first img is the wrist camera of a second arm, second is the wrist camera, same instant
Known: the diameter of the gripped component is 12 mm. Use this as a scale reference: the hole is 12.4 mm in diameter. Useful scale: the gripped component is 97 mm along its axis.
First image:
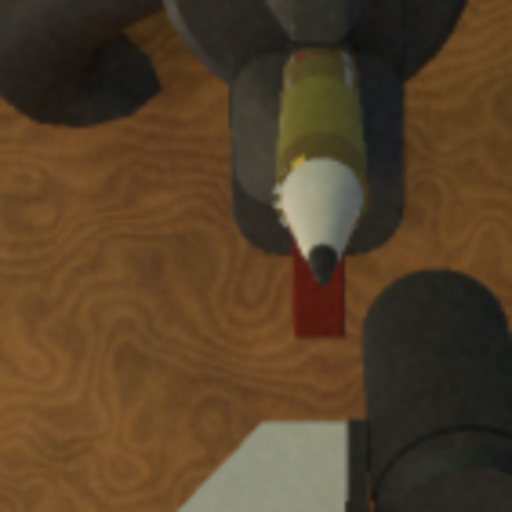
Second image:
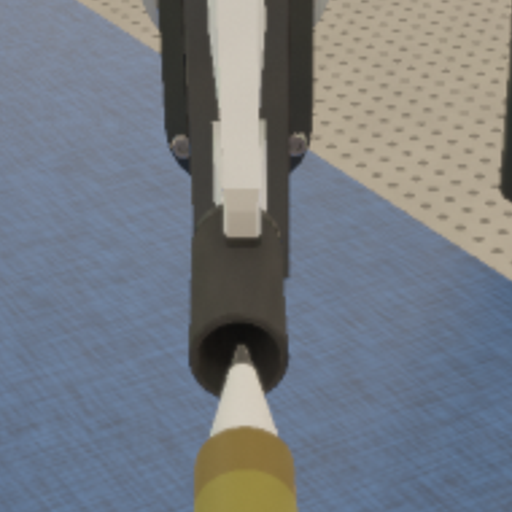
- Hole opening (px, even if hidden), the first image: (434, 336)
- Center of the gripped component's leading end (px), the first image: (322, 282)
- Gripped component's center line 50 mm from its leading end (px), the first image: (321, 147)
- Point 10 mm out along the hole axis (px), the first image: (428, 298)
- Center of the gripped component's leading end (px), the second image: (241, 348)
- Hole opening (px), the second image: (238, 359)
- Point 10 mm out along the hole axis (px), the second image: (239, 395)
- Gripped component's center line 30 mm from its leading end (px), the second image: (244, 475)
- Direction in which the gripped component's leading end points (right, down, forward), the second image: [-0.03, -0.64, 0.77]
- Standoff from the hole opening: 16 mm
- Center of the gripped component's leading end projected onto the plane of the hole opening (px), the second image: (240, 291)
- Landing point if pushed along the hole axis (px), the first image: (323, 341)
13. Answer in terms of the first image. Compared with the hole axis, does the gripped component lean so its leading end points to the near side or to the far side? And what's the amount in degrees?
0.0 deg
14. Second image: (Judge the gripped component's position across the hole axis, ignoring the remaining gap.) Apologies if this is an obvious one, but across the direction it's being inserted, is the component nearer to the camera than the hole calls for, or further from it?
nearer
